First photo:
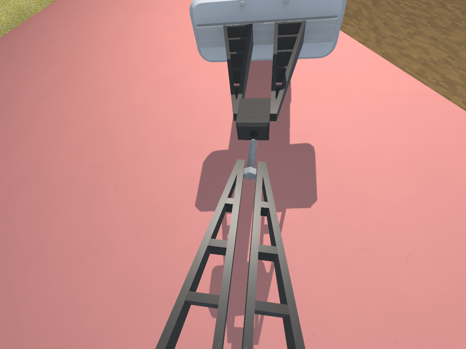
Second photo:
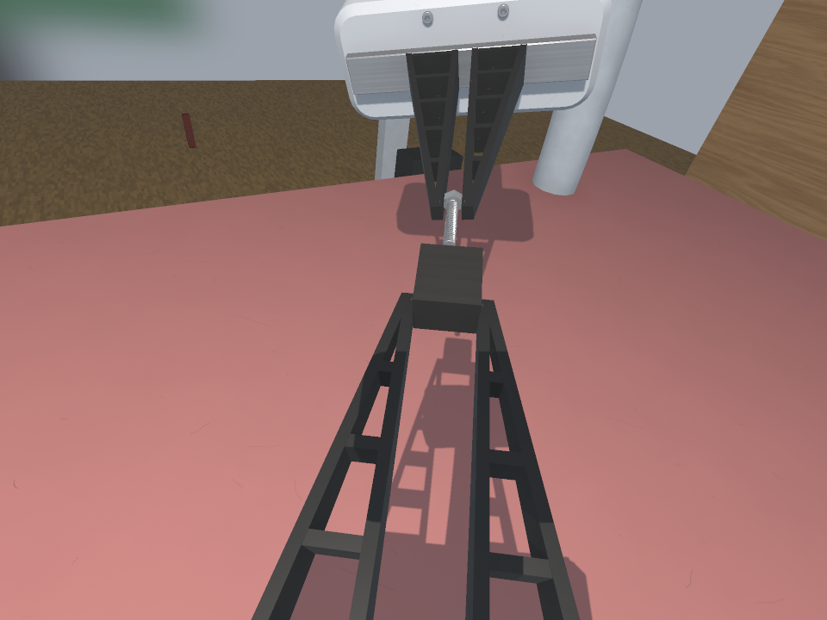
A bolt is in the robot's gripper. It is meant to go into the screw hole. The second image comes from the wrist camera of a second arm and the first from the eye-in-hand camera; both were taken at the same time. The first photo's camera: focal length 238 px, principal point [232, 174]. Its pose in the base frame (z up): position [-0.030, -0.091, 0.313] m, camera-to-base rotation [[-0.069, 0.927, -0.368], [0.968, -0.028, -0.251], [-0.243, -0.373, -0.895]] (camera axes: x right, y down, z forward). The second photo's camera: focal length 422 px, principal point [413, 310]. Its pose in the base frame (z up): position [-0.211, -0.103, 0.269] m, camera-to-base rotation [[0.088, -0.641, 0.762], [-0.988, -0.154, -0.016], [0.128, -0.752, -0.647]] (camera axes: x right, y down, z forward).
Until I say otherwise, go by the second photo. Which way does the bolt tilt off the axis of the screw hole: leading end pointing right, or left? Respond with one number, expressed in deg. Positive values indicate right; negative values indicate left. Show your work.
Leading end at [449, 245]
20 mm back along its center line: [452, 204]
If it were straight, that would be at [452, 204]
The difference has a component of 0.0 px left
At about 2.92 px/mm, that's 0.0 / 2.92 = 0.0 mm
Its rear end leans asin(0.0 / 20) = 0° that way
Final answer: 0
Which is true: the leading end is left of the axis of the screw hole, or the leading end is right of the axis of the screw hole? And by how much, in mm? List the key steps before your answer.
Leading end at [449, 245], screw hole at [448, 258]
Gap along the axis ≈ 5.7 mm
Pushed straight in, it lands at [447, 258]
Its miss has a component of 0.4 px left
Scale that way ≈ 3.26 px/mm
Offset = 0.4 / 3.26 = 0.1 mm
Final answer: 0.1 mm left
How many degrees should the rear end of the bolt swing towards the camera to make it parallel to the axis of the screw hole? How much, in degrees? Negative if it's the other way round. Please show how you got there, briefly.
Leading end at [449, 245]
20 mm back along its center line: [452, 204]
If it were straight, that would be at [452, 204]
The difference has a component of 0.0 px towards the camera
At about 2.33 px/mm, that's 0.0 / 2.33 = 0.0 mm
Its rear end leans asin(0.0 / 20) = 0° that way
Final answer: 0
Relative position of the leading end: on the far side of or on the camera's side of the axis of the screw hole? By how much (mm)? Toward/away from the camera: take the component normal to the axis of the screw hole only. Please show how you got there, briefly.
The second photo: leading end at [449, 245], screw hole at [448, 258]
The first photo: leading end at [253, 141], screw hole at [253, 133]
Let g be the gap along the axis, d the offset away from the second photo's camera, and s the offset to the right in the second photo
s ≈ -0.1 mm
In the second photo it looks 4.0 mm out along the axis: 0.72 g - 0.69 d = 4.0
In the first photo it looks 4.1 mm out along the axis: 0.71 g + 0.7 d + 0.08 s = 4.1
Solving: g = 5.7 mm, d = 0.1 mm
Final answer: 0.1 mm to the far side
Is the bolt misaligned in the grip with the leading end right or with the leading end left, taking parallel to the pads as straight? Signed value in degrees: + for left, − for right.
0
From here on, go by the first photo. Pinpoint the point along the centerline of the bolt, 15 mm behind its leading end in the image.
[251, 163]
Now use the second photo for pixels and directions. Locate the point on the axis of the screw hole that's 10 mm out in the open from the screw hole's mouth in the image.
[450, 235]
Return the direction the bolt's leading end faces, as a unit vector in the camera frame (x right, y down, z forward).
[-0.12, 0.80, -0.59]
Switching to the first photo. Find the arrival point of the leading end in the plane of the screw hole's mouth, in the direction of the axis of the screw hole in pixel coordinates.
[254, 134]
